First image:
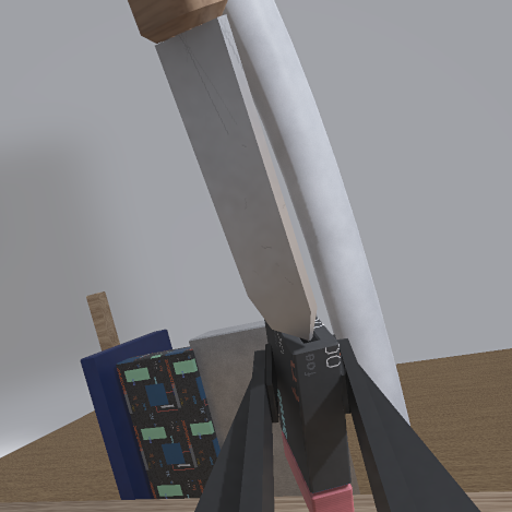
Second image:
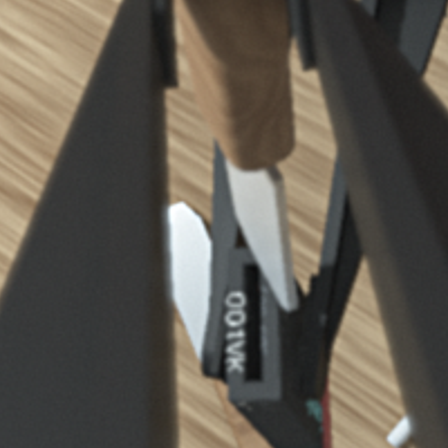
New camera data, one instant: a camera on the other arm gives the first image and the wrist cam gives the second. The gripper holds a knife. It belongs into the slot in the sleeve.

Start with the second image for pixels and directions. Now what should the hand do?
Tilt the knife's back end 10 deg left, pivoting on its tip. Turn it 27 deg clockwise, as seen from its back end. Shift the knife 3.9 mm left and 7.7 mm down in the image. Then push it straight in.
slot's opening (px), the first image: (296, 321)
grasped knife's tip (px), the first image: (291, 333)
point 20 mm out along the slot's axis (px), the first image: (286, 236)
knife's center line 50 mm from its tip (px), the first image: (208, 93)
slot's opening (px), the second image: (253, 320)
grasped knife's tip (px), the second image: (268, 275)
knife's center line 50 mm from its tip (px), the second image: (250, 155)
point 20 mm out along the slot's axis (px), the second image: (224, 282)
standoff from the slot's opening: 1.2 mm
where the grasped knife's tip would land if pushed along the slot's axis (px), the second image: (269, 277)
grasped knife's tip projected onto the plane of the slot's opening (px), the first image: (292, 338)
